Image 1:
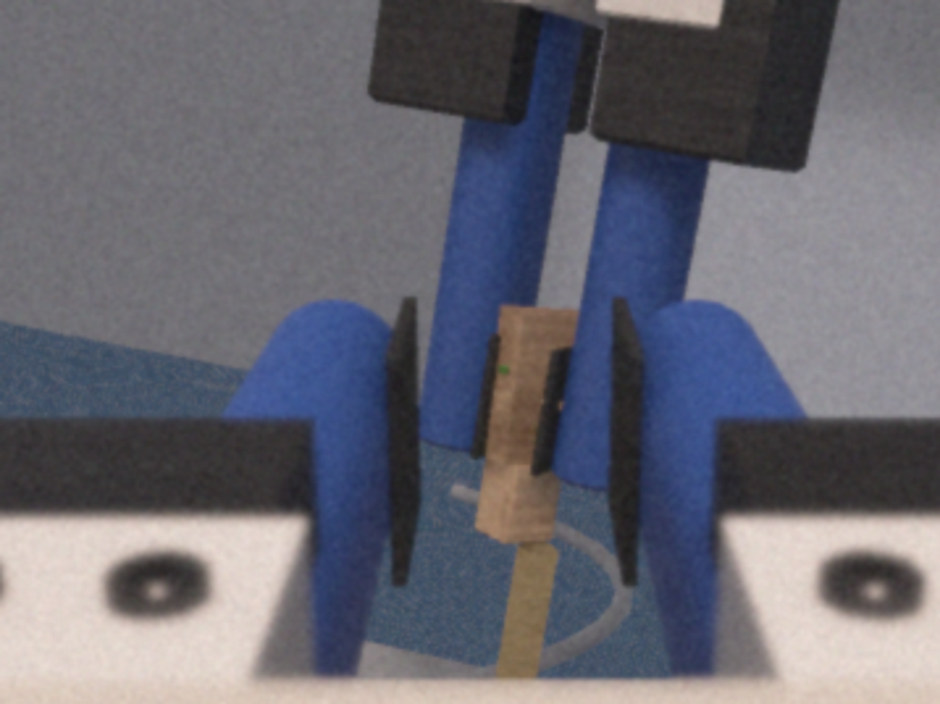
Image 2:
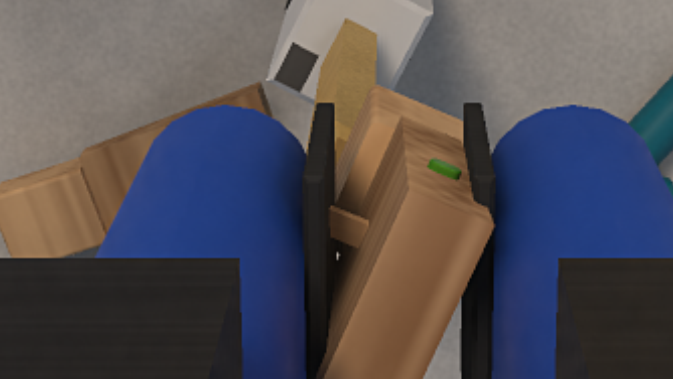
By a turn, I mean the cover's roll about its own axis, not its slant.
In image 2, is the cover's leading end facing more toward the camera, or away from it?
Away

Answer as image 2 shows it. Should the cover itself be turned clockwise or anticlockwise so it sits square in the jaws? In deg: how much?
24 deg anticlockwise
